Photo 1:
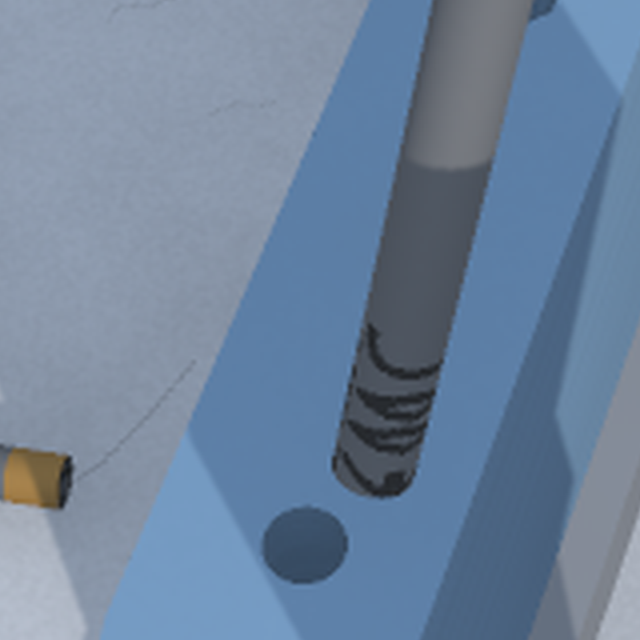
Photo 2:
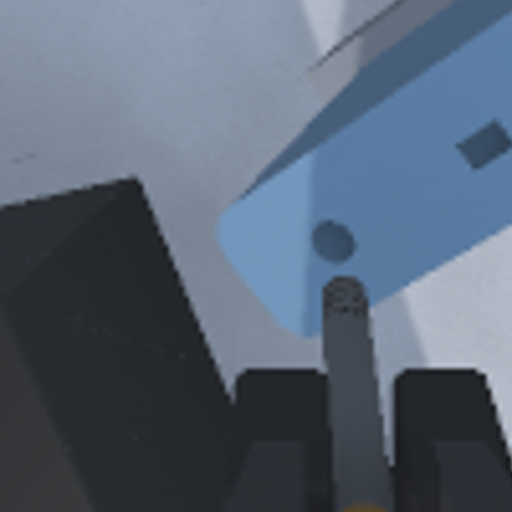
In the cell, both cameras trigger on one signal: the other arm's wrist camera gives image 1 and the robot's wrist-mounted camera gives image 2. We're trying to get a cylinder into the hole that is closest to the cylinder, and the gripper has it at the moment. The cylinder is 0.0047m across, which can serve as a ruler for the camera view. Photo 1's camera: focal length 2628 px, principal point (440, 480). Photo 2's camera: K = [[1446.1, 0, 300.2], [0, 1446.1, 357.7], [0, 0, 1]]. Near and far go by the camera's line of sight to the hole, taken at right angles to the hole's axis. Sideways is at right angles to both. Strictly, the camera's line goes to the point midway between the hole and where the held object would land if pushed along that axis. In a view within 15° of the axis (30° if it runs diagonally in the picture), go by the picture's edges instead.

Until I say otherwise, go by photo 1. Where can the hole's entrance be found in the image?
(304, 545)
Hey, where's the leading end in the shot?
(373, 469)
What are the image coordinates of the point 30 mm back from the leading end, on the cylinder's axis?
(476, 26)
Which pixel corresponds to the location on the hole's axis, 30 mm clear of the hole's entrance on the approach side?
(261, 280)
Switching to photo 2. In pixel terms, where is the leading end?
(344, 296)
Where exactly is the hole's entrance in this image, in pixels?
(332, 242)
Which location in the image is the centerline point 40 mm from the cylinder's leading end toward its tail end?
(358, 465)
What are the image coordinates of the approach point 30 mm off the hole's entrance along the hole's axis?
(223, 383)
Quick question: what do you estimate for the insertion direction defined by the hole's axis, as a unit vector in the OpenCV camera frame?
[0.35, -0.50, 0.79]
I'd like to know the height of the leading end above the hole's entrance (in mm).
8.2 mm
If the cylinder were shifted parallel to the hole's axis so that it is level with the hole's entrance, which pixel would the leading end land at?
(369, 261)
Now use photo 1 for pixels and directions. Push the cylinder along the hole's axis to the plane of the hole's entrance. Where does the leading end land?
(379, 532)
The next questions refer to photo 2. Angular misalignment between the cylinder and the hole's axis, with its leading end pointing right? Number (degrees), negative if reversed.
-12
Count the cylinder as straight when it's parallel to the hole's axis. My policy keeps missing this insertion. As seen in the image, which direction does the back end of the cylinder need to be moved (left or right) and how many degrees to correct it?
Left, 12 degrees
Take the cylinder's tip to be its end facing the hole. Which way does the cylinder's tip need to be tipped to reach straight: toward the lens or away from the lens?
Toward the lens, by 20°.
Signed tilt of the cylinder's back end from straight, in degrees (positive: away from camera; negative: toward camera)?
-20°
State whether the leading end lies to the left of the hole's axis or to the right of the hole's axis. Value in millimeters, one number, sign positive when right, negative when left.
4.4
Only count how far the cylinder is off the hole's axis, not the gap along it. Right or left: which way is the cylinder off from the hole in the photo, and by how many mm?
Right, 4.4 mm
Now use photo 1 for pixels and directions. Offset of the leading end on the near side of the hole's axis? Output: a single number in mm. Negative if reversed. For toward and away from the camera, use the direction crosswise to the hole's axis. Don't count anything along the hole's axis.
-0.2
